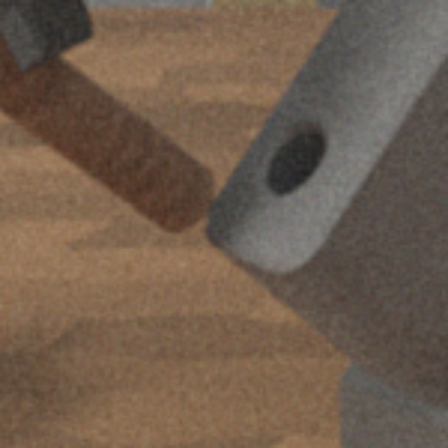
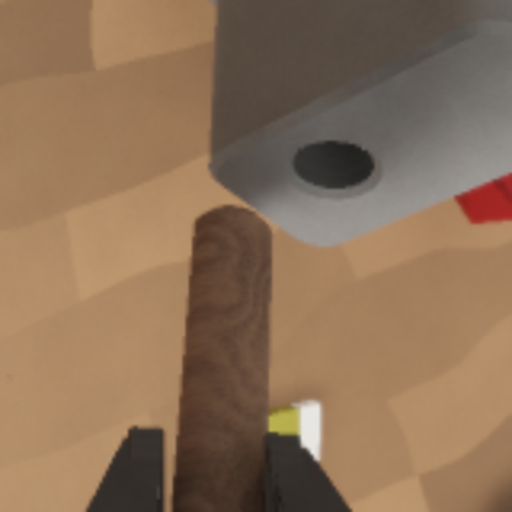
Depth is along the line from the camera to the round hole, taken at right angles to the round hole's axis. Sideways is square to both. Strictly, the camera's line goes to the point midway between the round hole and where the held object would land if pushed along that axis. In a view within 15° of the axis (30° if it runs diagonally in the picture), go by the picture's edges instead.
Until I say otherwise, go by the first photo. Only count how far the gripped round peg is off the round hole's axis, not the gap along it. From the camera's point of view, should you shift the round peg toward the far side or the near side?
The near side

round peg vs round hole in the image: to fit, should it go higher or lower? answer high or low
high

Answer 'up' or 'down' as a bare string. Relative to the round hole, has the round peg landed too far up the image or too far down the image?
down

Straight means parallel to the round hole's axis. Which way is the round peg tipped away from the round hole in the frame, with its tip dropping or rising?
rising

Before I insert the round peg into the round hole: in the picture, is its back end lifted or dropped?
Dropped
